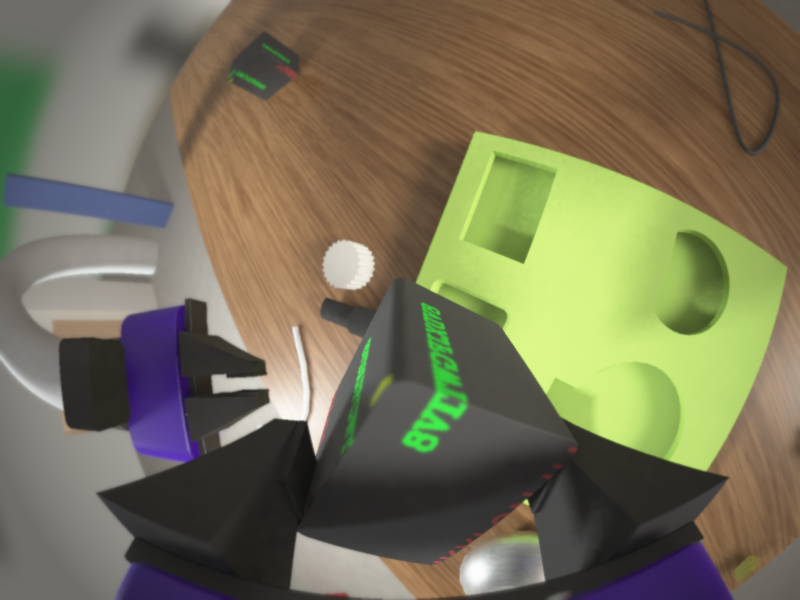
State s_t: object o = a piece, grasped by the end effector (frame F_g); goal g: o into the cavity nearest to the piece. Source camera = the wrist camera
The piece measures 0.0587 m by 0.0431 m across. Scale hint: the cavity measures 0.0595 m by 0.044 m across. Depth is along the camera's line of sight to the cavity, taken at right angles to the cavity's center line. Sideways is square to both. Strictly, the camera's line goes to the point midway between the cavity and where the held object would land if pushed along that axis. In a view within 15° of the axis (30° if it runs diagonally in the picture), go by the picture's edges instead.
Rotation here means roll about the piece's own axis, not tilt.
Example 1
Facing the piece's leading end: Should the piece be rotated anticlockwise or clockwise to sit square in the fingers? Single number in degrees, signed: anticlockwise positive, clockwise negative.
-27
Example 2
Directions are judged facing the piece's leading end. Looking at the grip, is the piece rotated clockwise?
no
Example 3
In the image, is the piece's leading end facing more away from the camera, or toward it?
away
